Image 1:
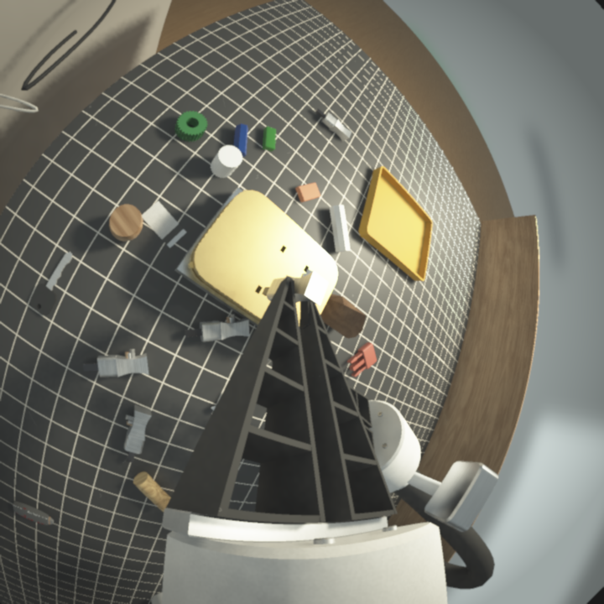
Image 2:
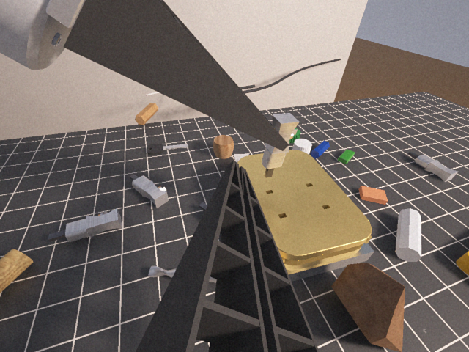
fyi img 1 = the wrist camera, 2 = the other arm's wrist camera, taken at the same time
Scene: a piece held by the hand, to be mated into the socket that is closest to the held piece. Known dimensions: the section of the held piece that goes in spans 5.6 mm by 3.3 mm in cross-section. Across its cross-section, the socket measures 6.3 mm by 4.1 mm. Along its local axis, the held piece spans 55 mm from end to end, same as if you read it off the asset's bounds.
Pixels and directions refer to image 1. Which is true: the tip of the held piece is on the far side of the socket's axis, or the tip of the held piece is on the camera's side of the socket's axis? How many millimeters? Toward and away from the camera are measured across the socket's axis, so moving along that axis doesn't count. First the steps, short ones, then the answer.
Image 1: tip at (264, 291), socket at (258, 289)
Image 2: tip at (267, 176), socket at (269, 191)
Let g be the gap along the axis, d the offset away from image 1's camera, and s the offset downward in image 1
s ≈ 1.7 mm
In image 1 it looks 4.4 mm out along the axis: 0.42 g + 0.91 d - 0.01 s = 4.4
In image 2 it looks 12.7 mm out along the axis: 0.73 g - 0.29 d - 0.62 s = 12.7
Solving: g = 17.6 mm, d = -3.2 mm
Answer: Camera's side, 3.2 mm
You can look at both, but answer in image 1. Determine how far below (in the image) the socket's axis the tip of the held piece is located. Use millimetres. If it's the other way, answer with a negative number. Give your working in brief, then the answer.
Tip at (264, 291), socket at (258, 289)
Gap along the axis ≈ 17.7 mm
Pushed straight in, it lands at (254, 291)
Its miss has a component of 2.2 px down in the image
Scale that way ≈ 1.29 px/mm
Offset = 2.2 / 1.29 = 1.7 mm
Answer: 1.7
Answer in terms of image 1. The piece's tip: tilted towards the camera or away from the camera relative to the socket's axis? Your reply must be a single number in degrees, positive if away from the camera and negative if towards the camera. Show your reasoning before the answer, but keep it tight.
If it were straight, the piece would be seen about 26° from end-on
It's seen about 32° from end-on
Its tail end leans 32 - 26 = 6° away from the camera, so its tip points towards the camera
Answer: -6
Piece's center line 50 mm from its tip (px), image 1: (311, 288)
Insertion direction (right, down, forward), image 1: [-0.54, -0.01, 0.84]
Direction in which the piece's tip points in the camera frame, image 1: [-0.61, 0.01, 0.79]
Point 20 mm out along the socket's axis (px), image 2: (272, 174)
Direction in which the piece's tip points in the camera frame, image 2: [-0.12, 0.73, 0.67]
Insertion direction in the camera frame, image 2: [-0.04, 0.76, 0.65]
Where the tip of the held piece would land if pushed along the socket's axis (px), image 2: (265, 191)
